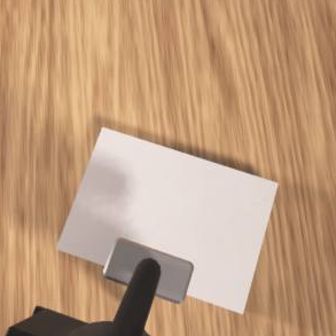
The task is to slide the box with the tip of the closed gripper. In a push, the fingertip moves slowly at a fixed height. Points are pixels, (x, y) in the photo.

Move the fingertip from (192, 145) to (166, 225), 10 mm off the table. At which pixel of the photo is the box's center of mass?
(168, 217)

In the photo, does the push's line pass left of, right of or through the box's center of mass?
Through it

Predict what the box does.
It slides along with almost no turn.
